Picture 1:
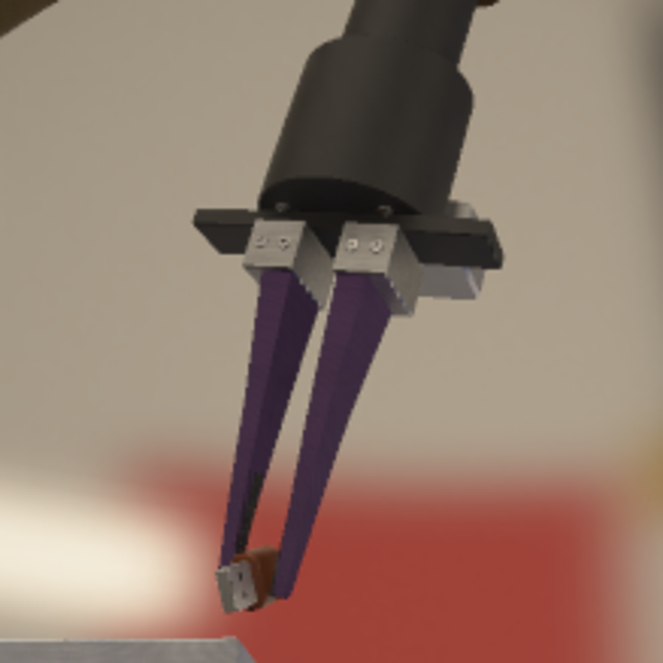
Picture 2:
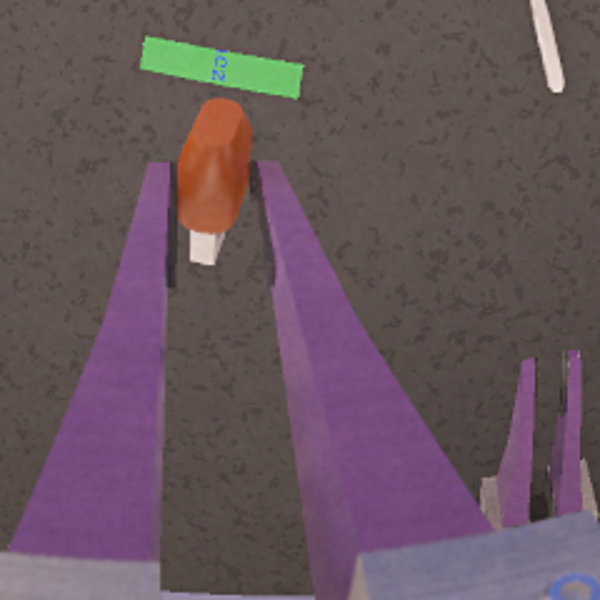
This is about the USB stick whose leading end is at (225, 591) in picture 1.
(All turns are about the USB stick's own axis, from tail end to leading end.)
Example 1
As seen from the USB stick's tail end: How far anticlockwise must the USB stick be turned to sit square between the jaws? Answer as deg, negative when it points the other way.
17

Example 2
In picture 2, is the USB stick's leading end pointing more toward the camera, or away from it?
away

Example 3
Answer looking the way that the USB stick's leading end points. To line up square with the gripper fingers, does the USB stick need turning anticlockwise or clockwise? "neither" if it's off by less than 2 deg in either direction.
anticlockwise

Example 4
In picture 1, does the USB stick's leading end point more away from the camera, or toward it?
toward
